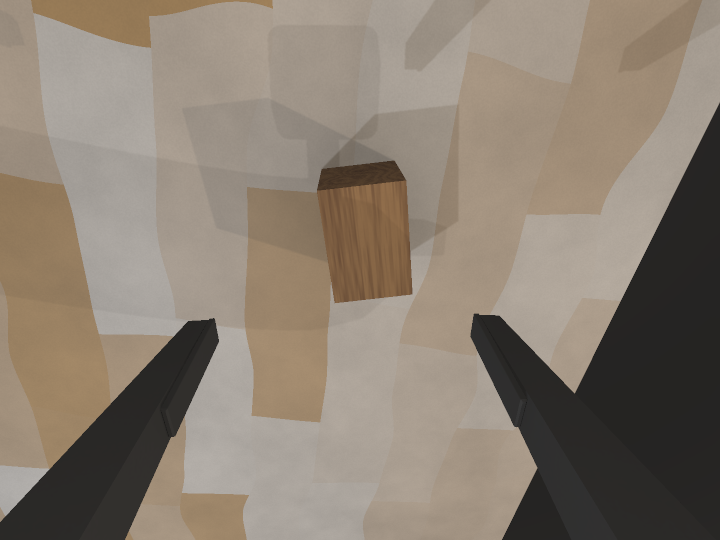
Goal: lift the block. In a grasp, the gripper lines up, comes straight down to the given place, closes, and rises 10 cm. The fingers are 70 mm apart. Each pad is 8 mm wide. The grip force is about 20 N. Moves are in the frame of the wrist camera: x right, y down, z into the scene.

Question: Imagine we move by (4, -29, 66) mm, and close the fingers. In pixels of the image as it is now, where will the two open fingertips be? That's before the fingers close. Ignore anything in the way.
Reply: (281, 241) and (439, 240)

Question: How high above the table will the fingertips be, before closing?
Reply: 31 mm

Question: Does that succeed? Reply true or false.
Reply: true

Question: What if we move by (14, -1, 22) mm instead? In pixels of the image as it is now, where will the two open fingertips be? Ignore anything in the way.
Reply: (283, 315) and (493, 312)
